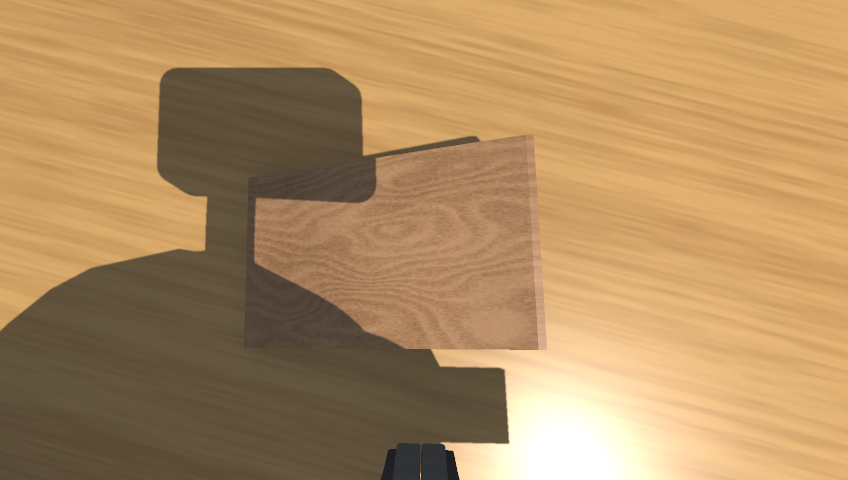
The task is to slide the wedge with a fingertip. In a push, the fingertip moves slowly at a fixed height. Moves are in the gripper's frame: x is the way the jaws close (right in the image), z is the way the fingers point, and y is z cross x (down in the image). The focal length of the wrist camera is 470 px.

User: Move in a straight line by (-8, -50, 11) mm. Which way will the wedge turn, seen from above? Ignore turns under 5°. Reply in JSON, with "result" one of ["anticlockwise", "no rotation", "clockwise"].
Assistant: {"result": "clockwise"}

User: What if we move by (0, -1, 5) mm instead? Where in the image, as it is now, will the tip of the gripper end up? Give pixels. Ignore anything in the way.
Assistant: (421, 444)

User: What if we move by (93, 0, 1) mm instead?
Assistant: (752, 461)
